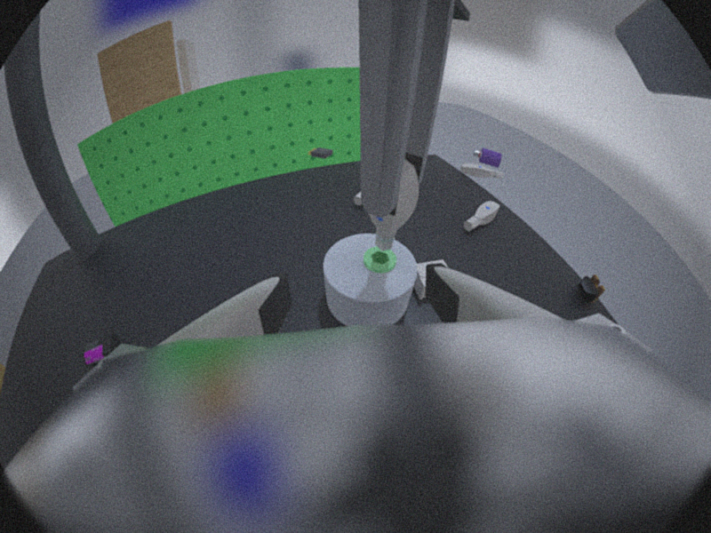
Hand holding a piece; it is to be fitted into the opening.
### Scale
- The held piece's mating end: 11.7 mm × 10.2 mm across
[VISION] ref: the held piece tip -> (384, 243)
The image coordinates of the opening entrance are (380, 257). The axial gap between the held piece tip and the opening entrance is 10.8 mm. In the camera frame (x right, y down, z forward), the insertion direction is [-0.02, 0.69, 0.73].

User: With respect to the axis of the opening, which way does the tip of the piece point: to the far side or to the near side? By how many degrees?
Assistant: Far side, 26°
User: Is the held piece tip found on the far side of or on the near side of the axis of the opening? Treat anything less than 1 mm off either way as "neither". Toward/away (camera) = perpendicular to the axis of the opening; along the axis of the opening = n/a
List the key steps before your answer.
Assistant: Tip at (384, 243), opening at (380, 257)
Gap along the axis ≈ 10.8 mm
Pushed straight in, it lands at (382, 255)
Its miss has a component of 2.0 px to the far side
Scale that way ≈ 1.1 px/mm
Offset = 2.0 / 1.1 = 1.8 mm
=> Far side
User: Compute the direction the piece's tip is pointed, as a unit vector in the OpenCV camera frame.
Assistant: [0.04, 0.31, 0.95]
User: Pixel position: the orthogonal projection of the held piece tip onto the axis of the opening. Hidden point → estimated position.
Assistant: (381, 244)
